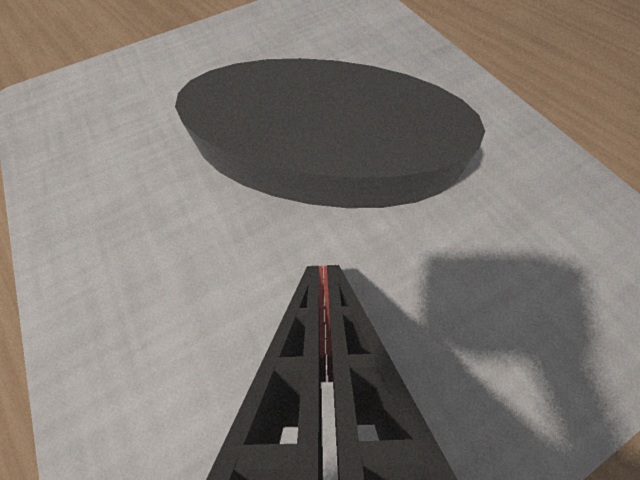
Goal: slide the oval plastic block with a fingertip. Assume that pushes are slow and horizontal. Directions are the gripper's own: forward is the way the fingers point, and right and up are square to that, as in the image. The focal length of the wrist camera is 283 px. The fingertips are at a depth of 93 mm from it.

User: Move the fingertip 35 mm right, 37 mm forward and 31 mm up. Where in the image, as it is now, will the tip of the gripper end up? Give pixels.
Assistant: [407, 153]

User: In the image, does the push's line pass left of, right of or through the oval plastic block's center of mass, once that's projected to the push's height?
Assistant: Right of it

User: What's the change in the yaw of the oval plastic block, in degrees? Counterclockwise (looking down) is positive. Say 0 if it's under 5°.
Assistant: 19
